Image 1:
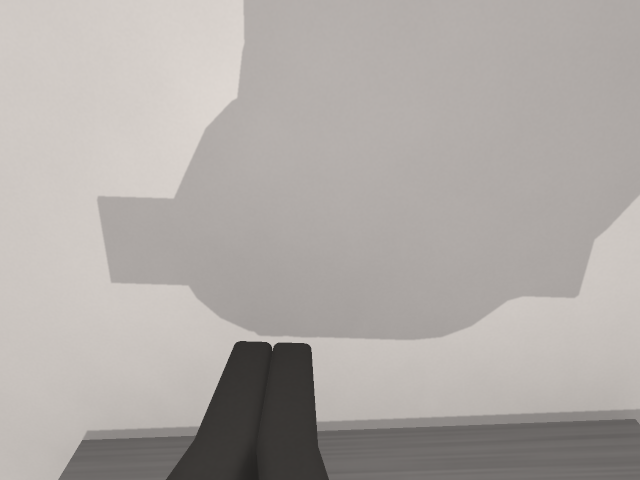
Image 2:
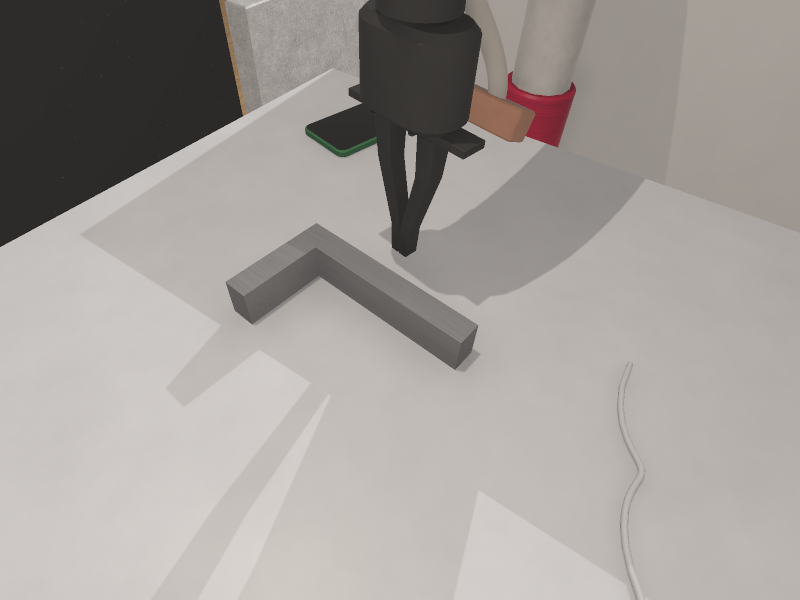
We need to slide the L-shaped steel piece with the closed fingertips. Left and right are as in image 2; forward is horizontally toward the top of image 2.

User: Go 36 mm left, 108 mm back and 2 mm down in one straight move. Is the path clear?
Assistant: No
